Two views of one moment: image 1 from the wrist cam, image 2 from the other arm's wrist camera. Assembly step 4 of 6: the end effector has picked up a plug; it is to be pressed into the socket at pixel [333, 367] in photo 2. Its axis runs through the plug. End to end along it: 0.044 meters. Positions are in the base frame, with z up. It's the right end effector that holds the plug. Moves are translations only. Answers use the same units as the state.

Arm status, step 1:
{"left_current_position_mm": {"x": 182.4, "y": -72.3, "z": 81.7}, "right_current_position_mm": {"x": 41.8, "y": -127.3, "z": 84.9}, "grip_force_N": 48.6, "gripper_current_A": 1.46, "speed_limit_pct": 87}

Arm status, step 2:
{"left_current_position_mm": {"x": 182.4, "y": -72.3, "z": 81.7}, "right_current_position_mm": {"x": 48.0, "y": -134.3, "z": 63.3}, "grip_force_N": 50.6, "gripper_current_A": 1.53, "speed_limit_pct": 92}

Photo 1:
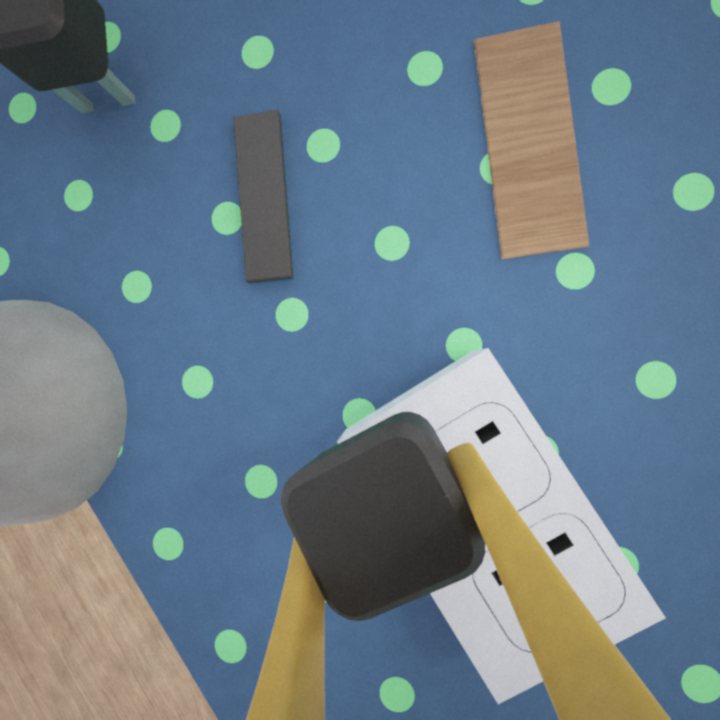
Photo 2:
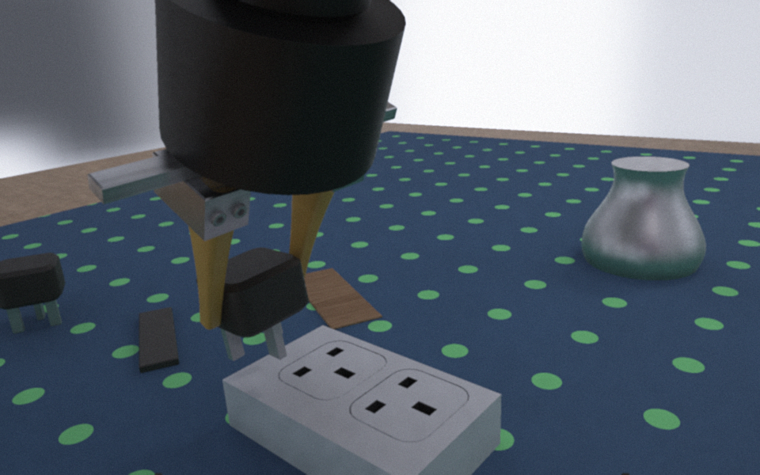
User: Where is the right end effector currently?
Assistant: {"x": 48.0, "y": -134.3, "z": 63.3}
